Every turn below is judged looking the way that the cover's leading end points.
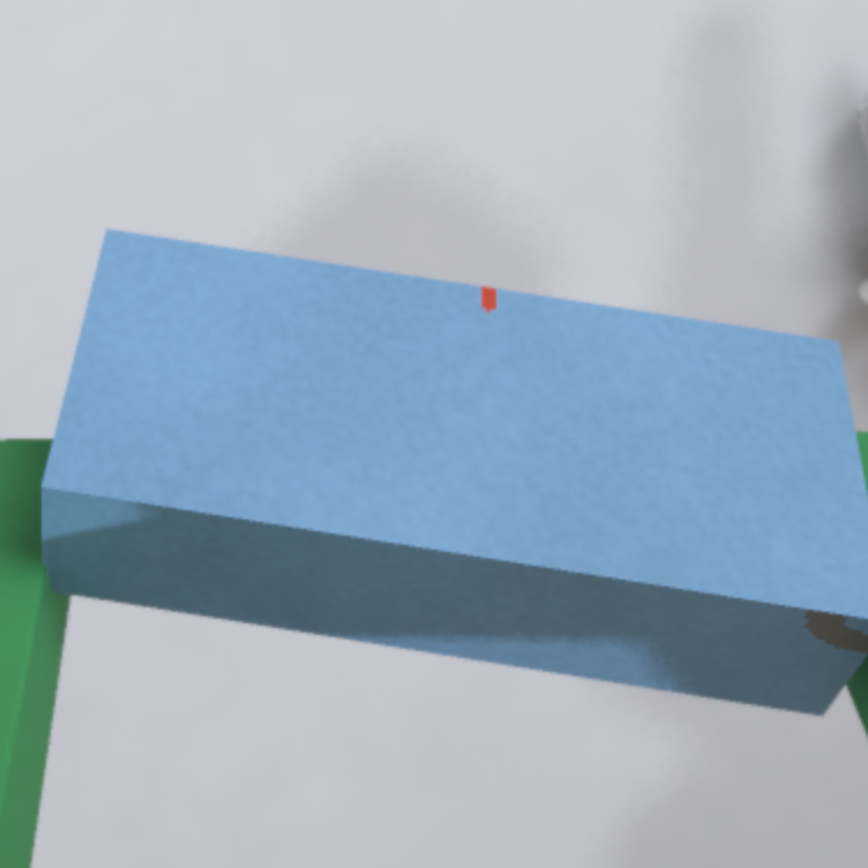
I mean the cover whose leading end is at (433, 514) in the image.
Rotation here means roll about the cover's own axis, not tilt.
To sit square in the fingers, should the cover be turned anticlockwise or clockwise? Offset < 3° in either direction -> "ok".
Anticlockwise
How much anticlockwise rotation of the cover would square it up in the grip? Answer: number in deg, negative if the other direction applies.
7
